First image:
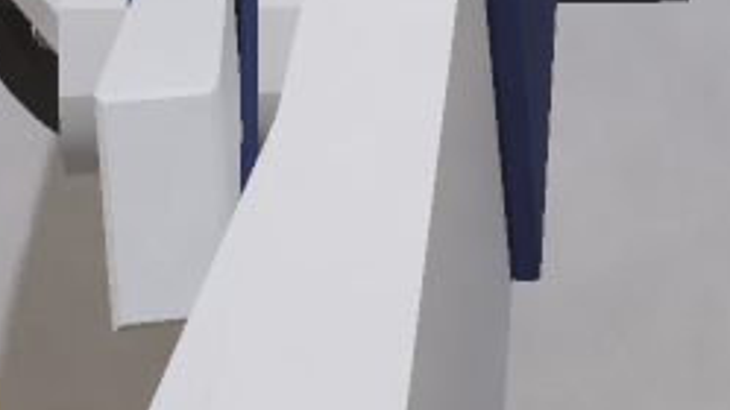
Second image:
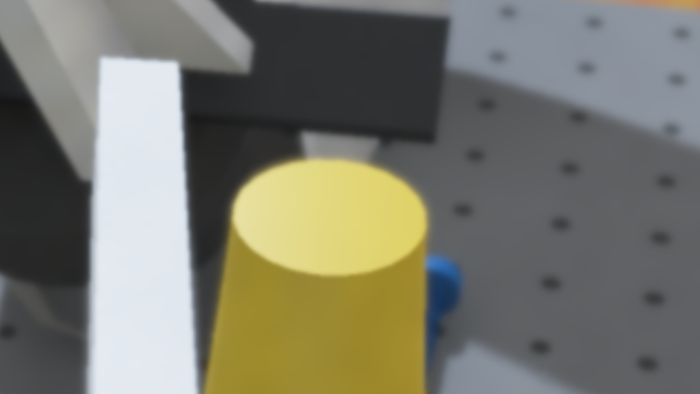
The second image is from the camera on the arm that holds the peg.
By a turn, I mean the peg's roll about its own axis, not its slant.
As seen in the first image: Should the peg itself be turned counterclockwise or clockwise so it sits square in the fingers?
Clockwise
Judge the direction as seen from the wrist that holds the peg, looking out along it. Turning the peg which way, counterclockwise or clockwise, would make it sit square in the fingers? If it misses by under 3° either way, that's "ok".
Counterclockwise
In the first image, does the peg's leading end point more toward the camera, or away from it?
Toward
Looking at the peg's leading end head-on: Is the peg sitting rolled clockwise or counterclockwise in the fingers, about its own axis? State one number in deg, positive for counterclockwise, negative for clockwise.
+4.6
